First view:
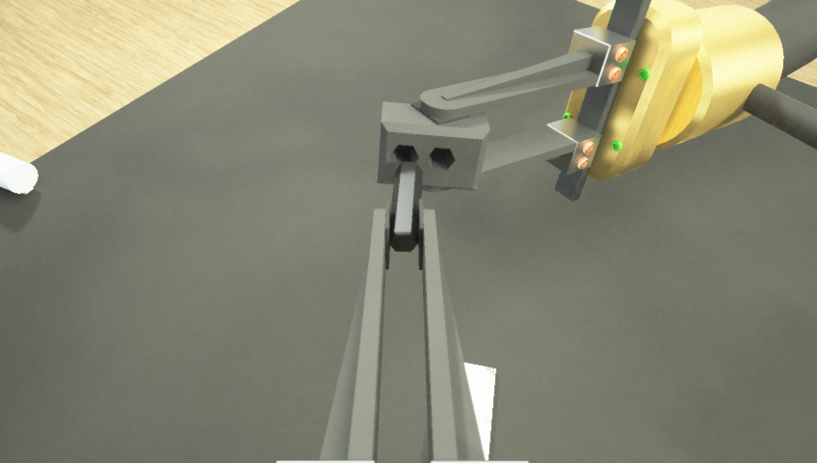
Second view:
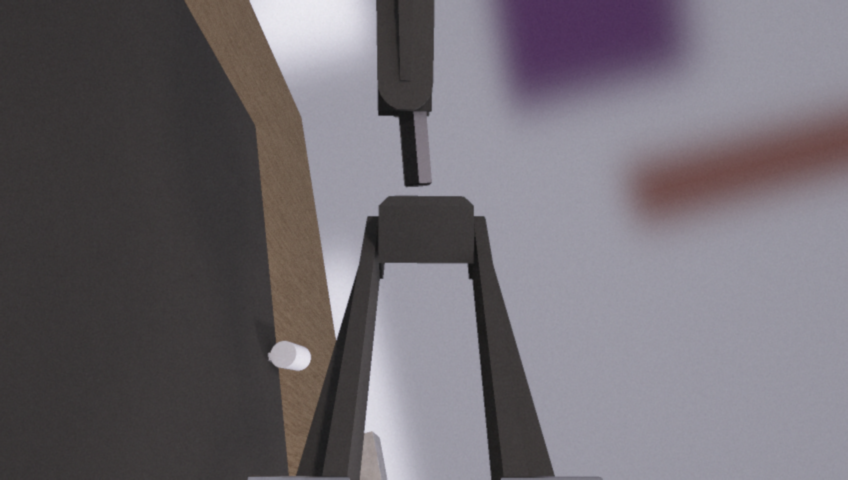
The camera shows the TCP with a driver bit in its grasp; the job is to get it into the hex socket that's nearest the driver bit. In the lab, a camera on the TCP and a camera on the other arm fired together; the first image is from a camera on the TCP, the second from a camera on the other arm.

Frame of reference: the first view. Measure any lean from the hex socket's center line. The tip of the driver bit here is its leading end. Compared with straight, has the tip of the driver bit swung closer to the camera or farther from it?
closer

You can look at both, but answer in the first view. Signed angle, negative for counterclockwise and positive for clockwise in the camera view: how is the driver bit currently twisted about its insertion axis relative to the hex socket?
-6°

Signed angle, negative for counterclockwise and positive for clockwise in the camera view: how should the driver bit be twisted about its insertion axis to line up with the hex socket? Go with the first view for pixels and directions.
6°

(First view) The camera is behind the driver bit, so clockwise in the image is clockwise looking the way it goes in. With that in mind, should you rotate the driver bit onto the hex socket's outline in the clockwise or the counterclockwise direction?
Rotate it in the clockwise direction.

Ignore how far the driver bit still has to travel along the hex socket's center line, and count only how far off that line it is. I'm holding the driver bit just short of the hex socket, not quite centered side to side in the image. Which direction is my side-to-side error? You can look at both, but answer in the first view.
Rightward.

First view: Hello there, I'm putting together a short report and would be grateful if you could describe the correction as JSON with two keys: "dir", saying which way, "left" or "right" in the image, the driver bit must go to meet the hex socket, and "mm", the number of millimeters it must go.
{"dir": "left", "mm": 1.5}

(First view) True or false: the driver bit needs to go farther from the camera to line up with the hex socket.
False

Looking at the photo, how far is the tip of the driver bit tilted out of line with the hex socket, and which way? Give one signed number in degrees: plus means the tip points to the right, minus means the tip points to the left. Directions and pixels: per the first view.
3°

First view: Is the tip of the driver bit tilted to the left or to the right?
The tip is tilted to the right.
